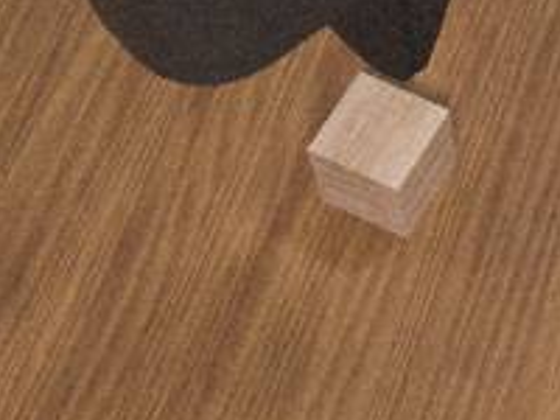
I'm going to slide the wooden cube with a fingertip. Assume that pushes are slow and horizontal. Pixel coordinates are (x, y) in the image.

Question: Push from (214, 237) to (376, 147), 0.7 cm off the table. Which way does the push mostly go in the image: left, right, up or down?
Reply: right

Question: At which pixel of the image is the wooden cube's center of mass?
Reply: (384, 156)

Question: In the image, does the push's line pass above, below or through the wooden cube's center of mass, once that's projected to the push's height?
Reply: Above it

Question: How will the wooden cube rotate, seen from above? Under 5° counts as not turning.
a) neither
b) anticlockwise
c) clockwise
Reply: c
